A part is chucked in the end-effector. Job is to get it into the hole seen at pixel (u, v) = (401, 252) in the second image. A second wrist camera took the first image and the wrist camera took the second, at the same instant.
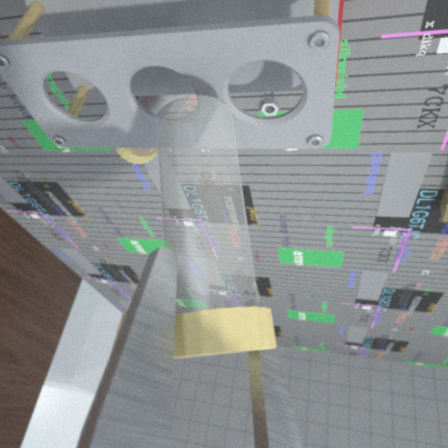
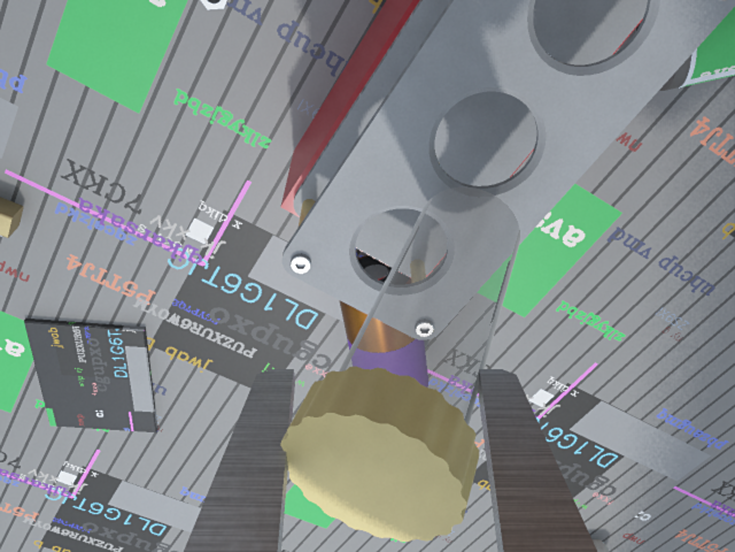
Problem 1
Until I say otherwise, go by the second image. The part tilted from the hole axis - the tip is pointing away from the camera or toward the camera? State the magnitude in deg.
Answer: 0 degrees
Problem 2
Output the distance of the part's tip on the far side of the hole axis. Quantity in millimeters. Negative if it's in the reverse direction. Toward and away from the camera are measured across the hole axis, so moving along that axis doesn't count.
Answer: -12
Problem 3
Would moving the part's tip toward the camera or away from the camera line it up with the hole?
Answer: away
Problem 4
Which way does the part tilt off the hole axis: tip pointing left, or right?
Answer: right
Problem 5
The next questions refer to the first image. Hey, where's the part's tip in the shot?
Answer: (193,116)
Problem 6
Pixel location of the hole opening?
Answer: (264,95)
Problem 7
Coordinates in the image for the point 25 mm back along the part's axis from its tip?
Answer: (200,184)
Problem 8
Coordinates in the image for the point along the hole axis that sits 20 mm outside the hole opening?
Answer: (257,138)
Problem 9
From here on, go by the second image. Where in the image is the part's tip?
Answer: (469,230)
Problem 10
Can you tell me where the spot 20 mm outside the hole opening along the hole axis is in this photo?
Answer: (405,294)
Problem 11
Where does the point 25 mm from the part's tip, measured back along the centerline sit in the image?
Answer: (445,291)
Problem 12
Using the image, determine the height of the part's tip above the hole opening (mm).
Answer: 15
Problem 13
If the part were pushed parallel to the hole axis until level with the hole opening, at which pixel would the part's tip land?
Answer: (462,202)
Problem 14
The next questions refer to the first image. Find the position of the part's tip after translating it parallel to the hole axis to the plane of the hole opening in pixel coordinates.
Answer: (201,86)
